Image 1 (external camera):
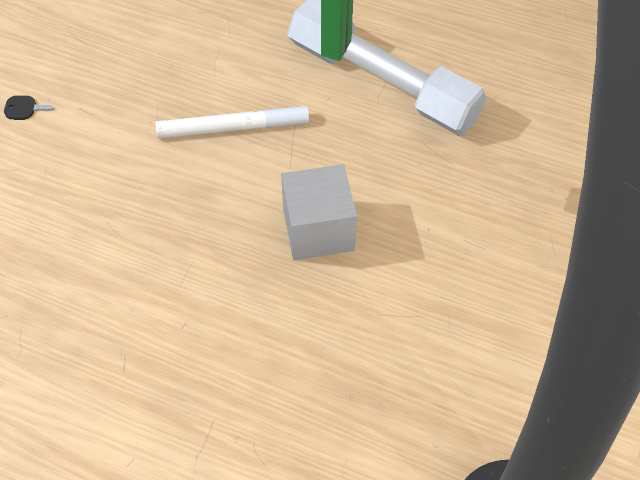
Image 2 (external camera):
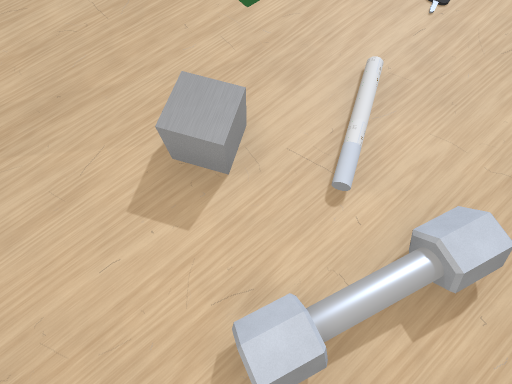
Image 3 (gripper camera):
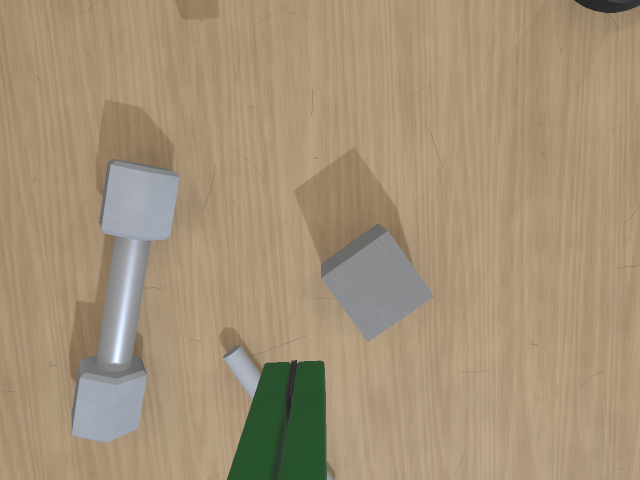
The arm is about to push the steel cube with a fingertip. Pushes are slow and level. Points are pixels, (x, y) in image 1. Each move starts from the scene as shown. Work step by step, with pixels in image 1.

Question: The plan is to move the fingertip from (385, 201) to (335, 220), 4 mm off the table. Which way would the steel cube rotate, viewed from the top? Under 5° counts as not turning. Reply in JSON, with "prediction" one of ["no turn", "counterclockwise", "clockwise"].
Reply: Center of mass: (318, 212)
Looking along the push, its line passes 1 mm right of the center of mass.
That leaves almost no lever to turn it.
Answer: {"prediction": "no turn"}

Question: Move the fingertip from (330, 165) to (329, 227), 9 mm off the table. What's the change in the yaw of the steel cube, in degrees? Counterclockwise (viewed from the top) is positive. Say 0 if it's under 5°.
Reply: Center of mass: (318, 212)
Looking along the push, its line passes 10 mm left of the center of mass.
Pushing on the left turns it clockwise.
Answer: -39
